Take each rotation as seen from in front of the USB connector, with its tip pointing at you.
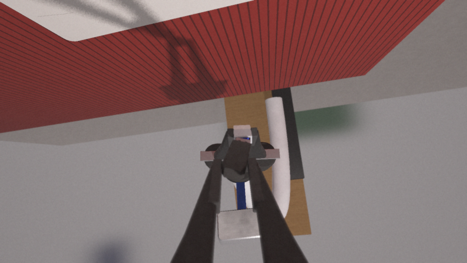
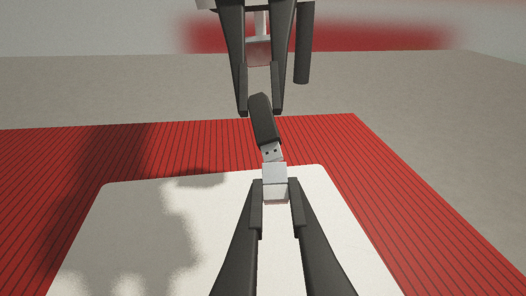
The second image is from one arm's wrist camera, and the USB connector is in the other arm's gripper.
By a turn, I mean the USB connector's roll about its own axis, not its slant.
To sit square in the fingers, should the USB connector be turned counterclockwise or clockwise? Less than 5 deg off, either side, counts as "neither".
Clockwise
